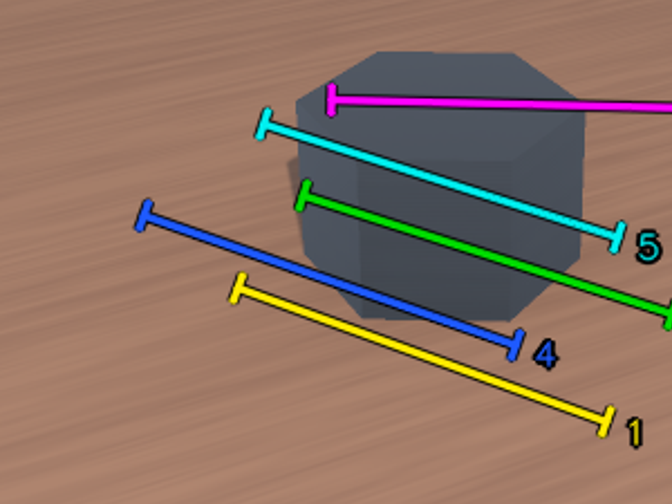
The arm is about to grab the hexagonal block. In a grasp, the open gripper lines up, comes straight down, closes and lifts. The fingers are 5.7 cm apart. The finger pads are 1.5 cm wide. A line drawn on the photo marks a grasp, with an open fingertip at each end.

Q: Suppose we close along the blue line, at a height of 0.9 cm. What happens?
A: A finger catches its edge, and pushes it aside.
